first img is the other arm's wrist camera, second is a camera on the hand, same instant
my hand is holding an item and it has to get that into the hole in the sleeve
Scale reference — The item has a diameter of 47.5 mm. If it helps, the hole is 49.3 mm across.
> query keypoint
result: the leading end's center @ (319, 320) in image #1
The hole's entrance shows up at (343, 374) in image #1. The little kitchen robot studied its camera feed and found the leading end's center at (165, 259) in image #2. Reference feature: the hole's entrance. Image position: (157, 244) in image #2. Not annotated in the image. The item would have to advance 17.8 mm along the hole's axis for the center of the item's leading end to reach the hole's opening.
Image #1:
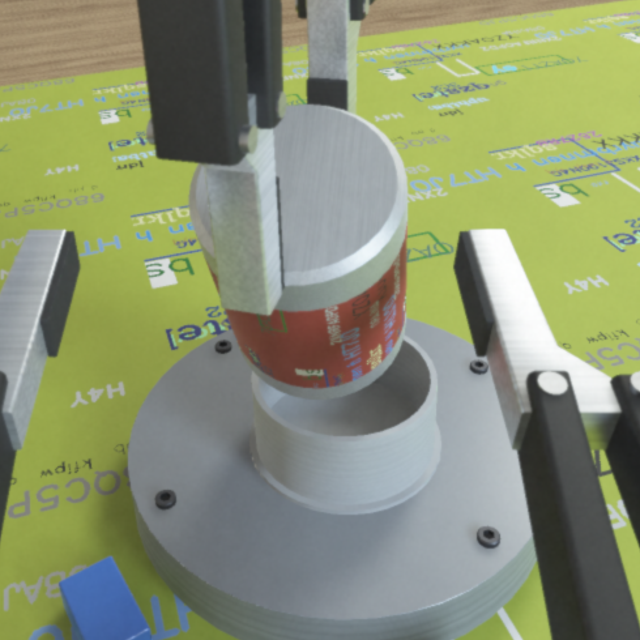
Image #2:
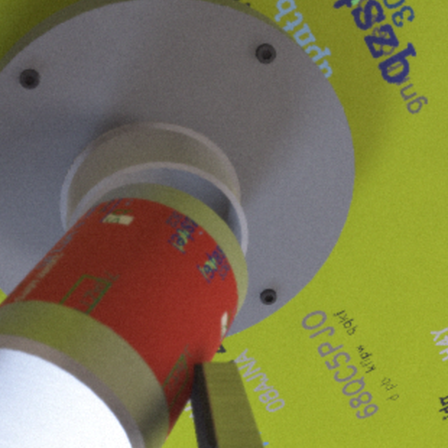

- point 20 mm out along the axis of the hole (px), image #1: (342, 317)
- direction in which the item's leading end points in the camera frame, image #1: [0.13, 0.57, 0.81]
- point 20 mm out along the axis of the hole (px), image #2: (164, 284)
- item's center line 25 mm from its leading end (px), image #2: (125, 313)
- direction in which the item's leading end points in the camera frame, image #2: [0.47, -0.58, 0.66]
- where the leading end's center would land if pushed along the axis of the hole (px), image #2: (159, 225)
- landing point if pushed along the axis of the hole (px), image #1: (321, 370)
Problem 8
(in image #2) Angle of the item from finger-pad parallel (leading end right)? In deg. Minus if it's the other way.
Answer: 28
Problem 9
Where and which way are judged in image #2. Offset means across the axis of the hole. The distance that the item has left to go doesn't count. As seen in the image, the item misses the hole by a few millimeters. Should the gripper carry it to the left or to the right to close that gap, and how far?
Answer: To the left, 1.3 mm
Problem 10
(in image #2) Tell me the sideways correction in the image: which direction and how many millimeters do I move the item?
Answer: Left, 1.3 mm
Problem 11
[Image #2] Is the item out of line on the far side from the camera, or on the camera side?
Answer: On the camera side, 6.4 mm.
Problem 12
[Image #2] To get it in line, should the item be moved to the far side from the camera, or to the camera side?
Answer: To the far side from the camera, 6.4 mm.
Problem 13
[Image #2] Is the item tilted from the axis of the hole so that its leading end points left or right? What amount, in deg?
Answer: 28 deg right
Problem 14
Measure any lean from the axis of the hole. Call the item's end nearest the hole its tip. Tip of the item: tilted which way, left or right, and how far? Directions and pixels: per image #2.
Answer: 28° to the right
